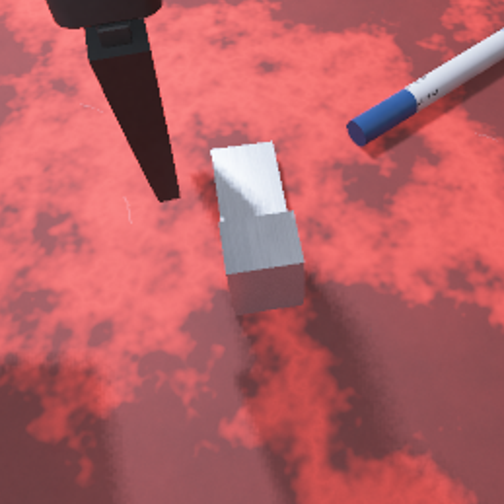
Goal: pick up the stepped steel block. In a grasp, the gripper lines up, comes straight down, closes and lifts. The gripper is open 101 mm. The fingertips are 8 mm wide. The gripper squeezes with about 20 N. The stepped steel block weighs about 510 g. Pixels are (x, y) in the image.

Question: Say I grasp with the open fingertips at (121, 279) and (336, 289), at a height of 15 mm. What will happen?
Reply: It's held firmly, and lifts cleanly.
